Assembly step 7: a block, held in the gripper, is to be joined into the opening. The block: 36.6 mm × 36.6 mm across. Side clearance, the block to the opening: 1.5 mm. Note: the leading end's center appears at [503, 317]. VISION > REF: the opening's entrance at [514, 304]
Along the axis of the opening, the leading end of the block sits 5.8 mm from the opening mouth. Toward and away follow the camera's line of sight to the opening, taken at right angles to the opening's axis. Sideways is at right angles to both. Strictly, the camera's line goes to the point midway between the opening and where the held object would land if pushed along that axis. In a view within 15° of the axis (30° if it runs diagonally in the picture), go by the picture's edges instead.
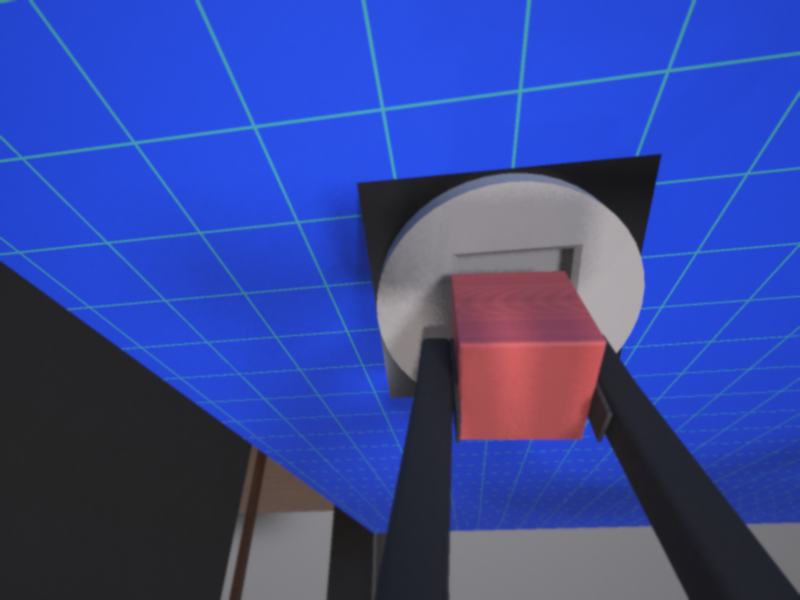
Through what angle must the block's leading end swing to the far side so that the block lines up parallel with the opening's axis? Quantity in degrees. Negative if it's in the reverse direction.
1
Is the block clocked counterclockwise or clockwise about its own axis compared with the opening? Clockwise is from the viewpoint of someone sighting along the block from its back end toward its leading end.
clockwise
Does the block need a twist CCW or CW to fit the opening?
It needs a 2° twist CCW.
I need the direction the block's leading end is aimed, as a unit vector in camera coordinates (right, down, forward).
[0.05, -0.53, 0.85]
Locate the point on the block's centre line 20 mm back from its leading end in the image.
[513, 353]
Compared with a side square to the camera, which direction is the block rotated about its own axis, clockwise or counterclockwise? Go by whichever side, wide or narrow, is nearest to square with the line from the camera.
clockwise
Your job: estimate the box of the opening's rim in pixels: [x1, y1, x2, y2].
[457, 250, 576, 350]
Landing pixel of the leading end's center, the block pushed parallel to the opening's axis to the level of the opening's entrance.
[500, 308]
